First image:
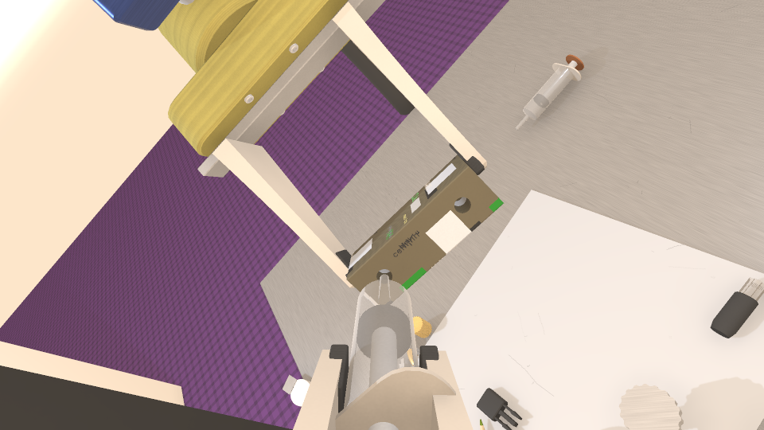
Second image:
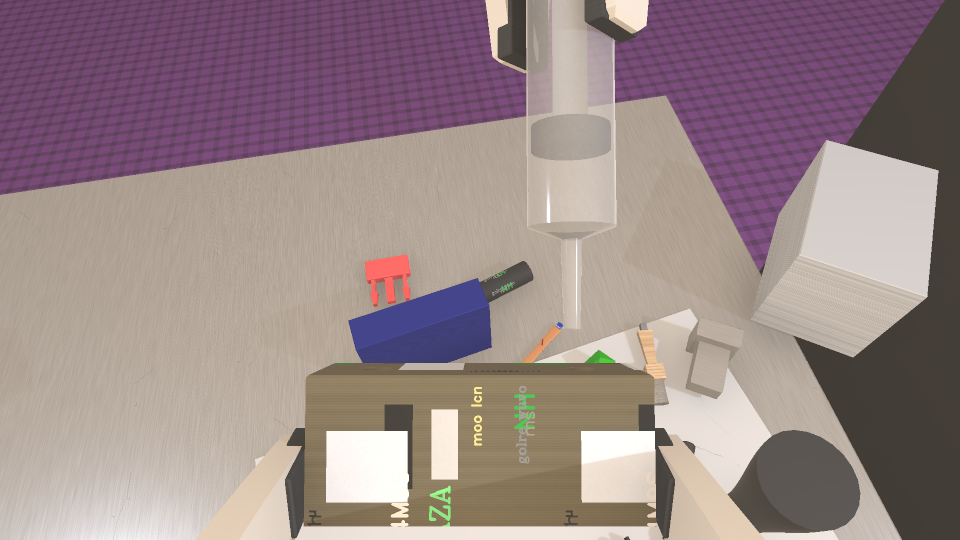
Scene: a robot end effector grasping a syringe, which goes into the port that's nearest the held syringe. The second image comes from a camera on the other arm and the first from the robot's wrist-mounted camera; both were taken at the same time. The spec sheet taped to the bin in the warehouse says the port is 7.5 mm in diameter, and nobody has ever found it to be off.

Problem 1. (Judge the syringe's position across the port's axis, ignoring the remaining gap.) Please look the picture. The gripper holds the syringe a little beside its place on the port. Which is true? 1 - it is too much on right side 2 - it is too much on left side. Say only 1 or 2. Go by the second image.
2
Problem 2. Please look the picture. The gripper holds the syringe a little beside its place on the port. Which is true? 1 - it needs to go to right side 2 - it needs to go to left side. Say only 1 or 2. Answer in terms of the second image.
1
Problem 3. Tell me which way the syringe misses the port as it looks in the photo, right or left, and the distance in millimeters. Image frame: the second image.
Left, 2 millimeters
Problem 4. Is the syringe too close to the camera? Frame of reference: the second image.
Yes.
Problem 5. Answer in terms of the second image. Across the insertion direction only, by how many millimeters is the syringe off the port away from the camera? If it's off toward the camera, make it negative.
-3 mm
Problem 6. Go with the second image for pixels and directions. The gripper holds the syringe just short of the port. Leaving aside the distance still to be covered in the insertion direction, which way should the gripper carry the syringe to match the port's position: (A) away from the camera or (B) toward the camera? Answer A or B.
A
